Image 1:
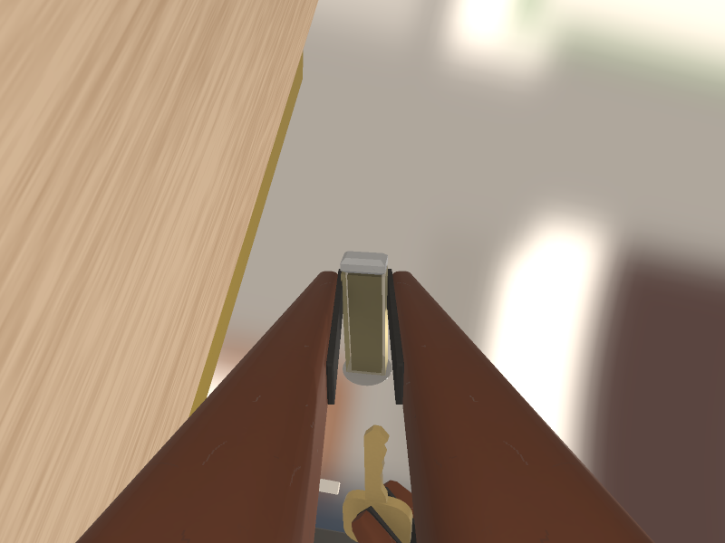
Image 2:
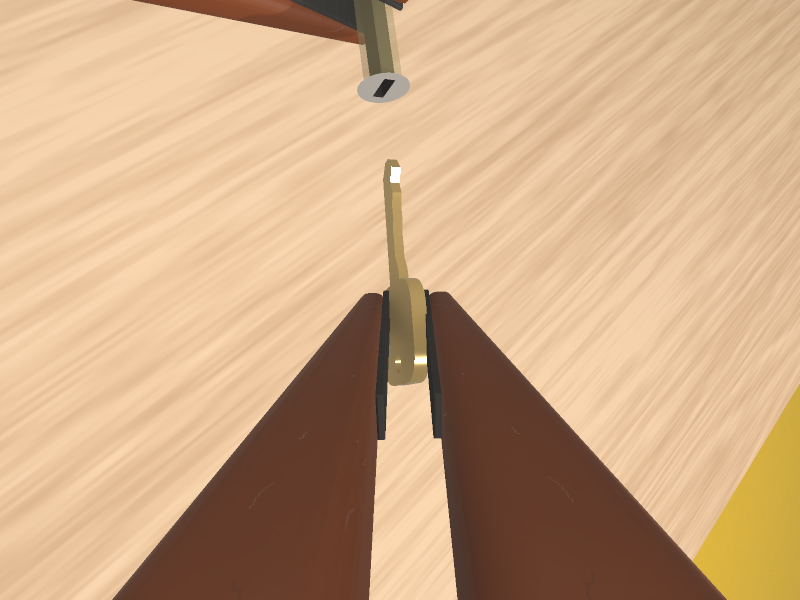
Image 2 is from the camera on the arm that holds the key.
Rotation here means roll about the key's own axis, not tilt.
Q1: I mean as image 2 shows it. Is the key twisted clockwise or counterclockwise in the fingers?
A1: Clockwise
